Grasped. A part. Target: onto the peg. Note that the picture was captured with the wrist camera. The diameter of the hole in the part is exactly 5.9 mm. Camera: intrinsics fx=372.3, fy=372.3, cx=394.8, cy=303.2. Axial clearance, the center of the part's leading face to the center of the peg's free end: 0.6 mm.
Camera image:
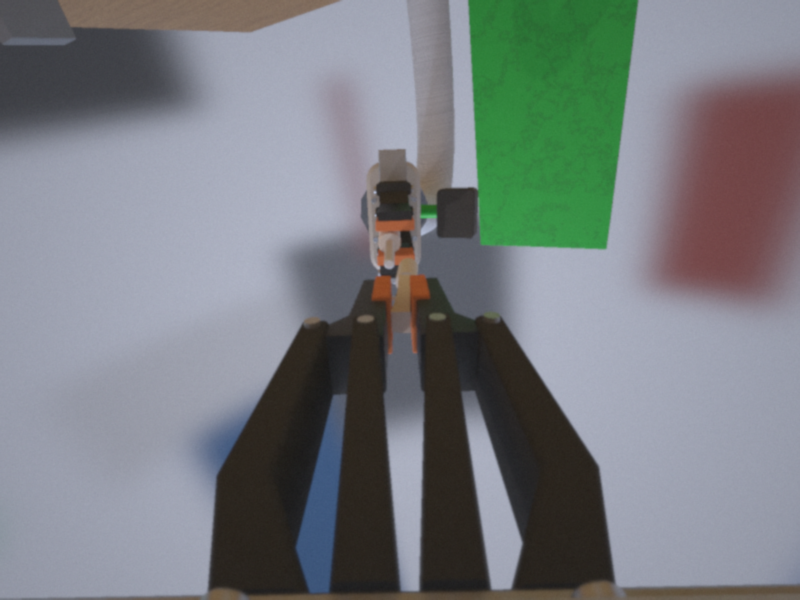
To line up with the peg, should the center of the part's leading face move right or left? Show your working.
Leading end at (408, 267), peg at (389, 264)
Gap along the axis ≈ 0.6 mm
Pushed straight on, it lands at (408, 266)
Its miss has a component of 18.9 px right
Scale that way ≈ 1.93 px/mm
Offset = 18.9 / 1.93 = 9.8 mm
Final answer: Left
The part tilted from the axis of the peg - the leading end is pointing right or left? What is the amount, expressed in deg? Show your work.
Leading end at (408, 267)
50 mm back along its center line: (403, 305)
If it were straight, that would be at (413, 312)
The difference has a component of 10.5 px left
At about 2.53 px/mm, that's 10.5 / 2.53 = 4.2 mm
Its tail end leans asin(4.2 / 50) = 5° that way, so its leading end points right
Final answer: Right, 5 deg
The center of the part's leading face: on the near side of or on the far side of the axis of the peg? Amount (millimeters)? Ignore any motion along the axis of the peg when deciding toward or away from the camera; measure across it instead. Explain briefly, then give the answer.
Leading end at (408, 267), peg at (389, 264)
Gap along the axis ≈ 0.6 mm
Pushed straight on, it lands at (408, 266)
Its miss has a component of 3.6 px to the far side
Scale that way ≈ 1.82 px/mm
Offset = 3.6 / 1.82 = 2.0 mm
Final answer: Far side, 2.0 mm
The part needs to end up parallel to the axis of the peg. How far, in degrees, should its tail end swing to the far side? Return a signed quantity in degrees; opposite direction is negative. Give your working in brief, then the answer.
If it were straight, the part would be seen about 21° from end-on
It's seen about 18° from end-on
Its tail end leans 21 - 18 = 3° to the near side, so its leading end points to the far side
Final answer: 3
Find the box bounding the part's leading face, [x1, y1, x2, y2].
[398, 257, 417, 276]
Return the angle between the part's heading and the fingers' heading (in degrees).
4 deg
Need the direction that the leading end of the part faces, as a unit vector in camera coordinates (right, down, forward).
[0.07, -0.39, 0.92]
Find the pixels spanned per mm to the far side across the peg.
1.8
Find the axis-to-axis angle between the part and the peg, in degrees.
6 deg
